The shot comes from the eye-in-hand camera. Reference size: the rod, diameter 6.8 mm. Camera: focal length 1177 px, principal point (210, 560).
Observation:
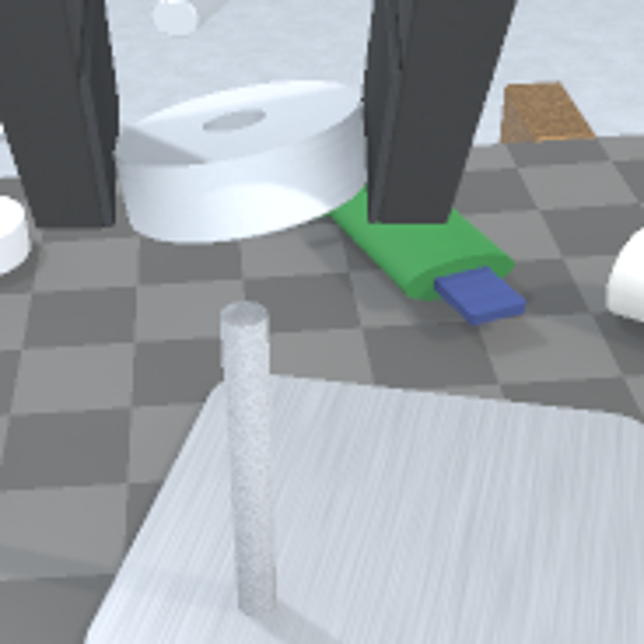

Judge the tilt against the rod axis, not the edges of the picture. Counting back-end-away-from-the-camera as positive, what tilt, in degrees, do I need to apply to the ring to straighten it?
-7 degrees
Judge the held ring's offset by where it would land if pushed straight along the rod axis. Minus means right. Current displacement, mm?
-1.3 mm
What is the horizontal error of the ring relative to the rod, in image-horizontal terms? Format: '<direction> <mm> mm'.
right 1.3 mm
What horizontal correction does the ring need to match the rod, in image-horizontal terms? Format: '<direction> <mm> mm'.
left 1.3 mm
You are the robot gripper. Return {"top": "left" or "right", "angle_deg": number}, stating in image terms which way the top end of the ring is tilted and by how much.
{"top": "left", "angle_deg": 8}
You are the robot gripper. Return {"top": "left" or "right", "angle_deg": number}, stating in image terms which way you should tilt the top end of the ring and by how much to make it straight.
{"top": "right", "angle_deg": 8}
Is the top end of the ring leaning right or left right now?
Left
